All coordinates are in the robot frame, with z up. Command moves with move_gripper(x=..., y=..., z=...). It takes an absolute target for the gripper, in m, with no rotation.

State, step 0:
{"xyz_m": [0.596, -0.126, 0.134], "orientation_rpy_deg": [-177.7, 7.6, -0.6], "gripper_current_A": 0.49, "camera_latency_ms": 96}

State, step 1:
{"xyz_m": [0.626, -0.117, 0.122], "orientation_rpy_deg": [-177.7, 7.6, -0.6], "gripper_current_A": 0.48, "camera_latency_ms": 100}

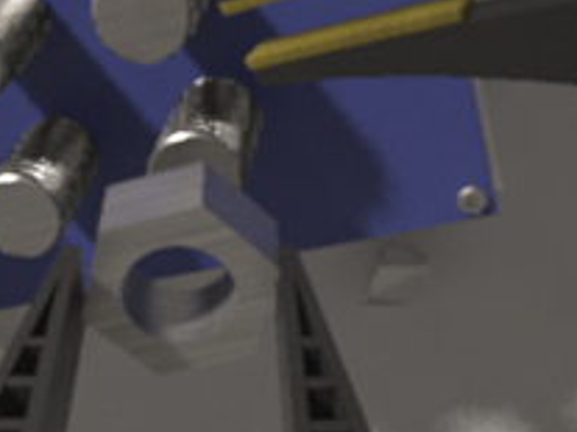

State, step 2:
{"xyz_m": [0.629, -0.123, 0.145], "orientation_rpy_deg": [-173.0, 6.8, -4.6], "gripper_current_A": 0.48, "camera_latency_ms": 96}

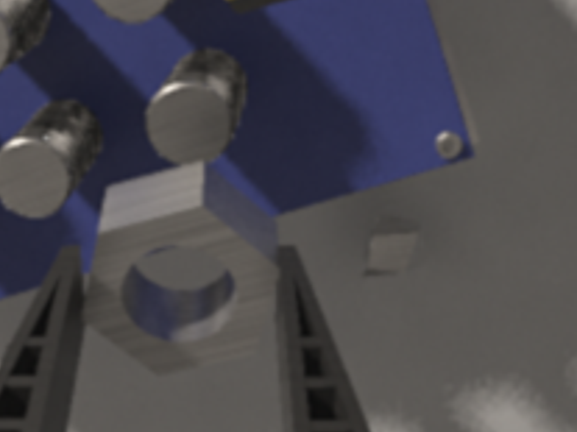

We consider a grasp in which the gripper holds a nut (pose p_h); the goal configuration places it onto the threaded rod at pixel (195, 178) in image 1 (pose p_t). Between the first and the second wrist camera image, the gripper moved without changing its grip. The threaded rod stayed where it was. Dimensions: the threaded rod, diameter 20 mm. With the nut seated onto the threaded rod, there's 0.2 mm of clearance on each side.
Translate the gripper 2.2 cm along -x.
move_gripper(x=0.607, y=-0.123, z=0.145)
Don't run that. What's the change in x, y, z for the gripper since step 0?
[0.033, 0.003, 0.011]
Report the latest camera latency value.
96 ms
